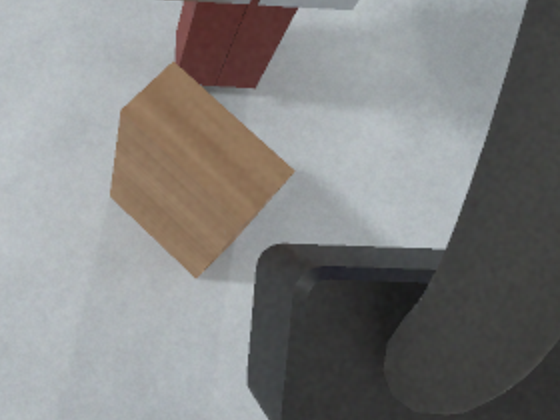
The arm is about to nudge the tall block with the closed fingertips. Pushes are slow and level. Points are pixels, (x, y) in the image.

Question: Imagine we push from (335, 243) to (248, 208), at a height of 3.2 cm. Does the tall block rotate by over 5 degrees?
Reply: No
